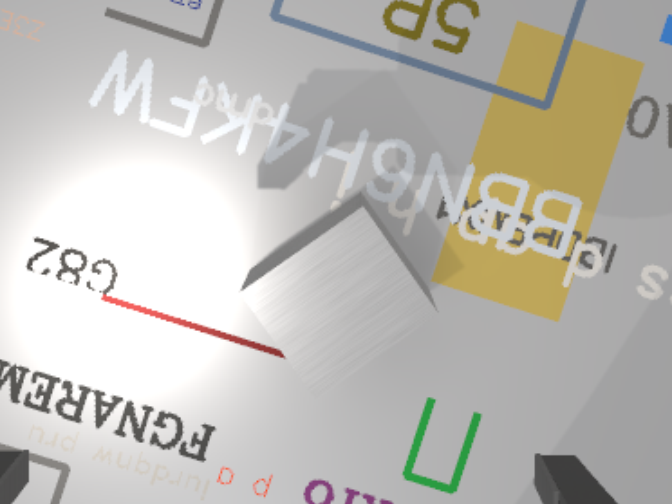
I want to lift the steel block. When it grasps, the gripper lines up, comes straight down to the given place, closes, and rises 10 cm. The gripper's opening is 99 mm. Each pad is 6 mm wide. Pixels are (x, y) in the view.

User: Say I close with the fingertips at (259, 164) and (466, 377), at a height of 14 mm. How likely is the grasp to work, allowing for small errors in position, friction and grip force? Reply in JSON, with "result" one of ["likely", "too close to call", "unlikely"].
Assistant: {"result": "likely"}
